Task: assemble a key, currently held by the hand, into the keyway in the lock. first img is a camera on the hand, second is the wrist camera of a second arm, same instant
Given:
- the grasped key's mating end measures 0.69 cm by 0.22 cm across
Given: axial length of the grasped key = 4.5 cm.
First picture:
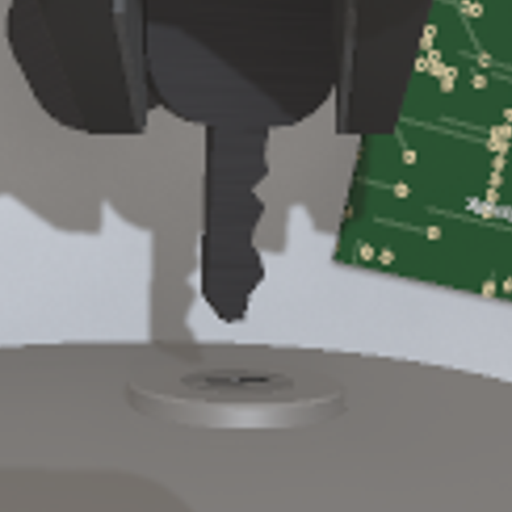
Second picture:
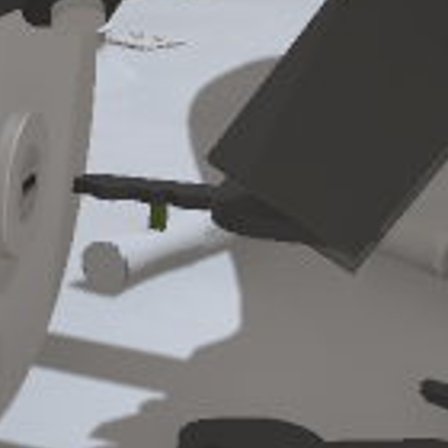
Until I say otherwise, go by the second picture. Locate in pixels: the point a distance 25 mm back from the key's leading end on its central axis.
(240, 201)

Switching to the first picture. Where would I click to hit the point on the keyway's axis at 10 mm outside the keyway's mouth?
(240, 293)

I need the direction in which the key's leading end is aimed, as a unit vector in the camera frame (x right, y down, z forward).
[-0.04, 0.99, 0.09]

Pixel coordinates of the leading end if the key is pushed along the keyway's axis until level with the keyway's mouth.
(230, 382)

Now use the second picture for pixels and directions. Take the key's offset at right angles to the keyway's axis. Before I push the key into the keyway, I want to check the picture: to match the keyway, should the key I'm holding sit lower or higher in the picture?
lower

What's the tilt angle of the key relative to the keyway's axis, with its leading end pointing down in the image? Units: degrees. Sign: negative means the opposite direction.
0

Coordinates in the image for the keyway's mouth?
(28, 184)

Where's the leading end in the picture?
(74, 183)

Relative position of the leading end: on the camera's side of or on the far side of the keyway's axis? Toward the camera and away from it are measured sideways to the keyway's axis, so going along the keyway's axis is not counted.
Far side

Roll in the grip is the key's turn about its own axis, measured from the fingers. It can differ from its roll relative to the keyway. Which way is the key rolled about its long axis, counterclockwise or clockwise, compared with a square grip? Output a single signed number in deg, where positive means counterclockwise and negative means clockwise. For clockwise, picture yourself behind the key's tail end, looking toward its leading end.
24

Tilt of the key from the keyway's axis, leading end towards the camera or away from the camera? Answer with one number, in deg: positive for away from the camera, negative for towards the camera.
0

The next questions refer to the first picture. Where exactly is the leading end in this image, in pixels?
(232, 320)

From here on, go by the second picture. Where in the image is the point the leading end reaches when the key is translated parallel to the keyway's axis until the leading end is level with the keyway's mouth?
(30, 179)

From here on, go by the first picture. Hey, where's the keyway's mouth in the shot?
(237, 381)

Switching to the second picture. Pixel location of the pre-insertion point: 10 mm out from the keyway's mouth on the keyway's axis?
(91, 191)
